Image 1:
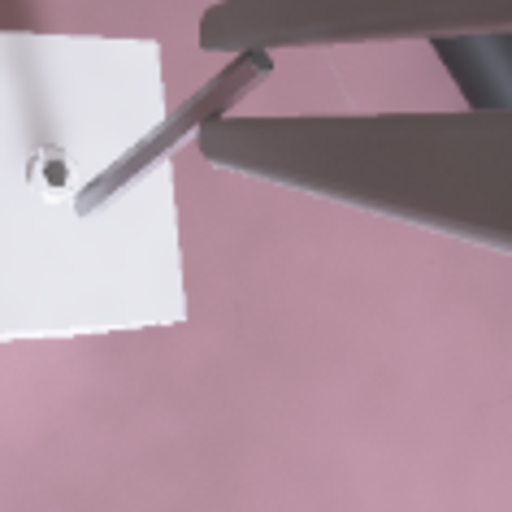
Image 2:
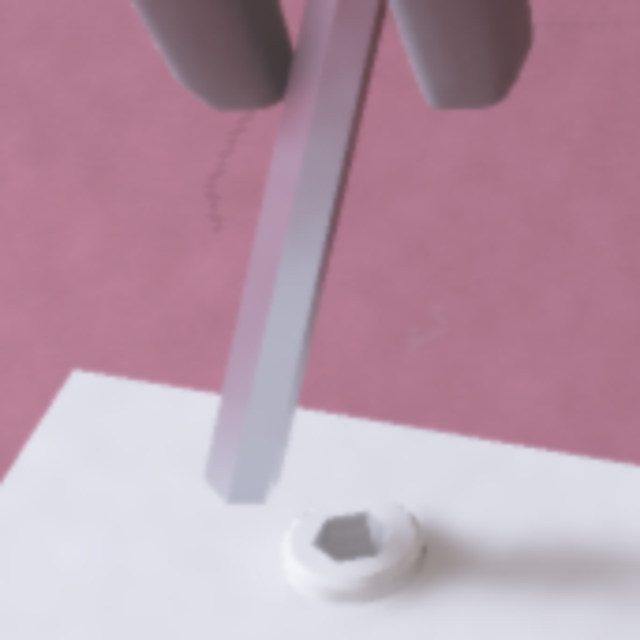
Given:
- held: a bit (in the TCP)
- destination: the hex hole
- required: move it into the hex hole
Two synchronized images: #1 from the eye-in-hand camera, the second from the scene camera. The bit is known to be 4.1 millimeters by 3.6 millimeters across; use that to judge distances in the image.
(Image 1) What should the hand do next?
Tilt the bit's tail end 16.7 degrees down in the image and 5.2 degrees closer to the camera, pivoting on its tip. Move the bit 0.0055 m up in the image. Then slide it straight in.
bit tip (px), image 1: (82, 207)
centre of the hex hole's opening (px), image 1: (55, 172)
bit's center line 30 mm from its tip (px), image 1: (217, 96)
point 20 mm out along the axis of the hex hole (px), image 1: (145, 145)
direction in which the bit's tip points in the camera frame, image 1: [-0.48, 0.47, 0.74]
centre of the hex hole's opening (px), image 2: (352, 536)
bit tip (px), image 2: (240, 482)
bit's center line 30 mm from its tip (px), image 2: (332, 67)
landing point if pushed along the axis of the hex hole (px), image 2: (249, 535)
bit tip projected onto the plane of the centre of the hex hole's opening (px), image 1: (67, 211)
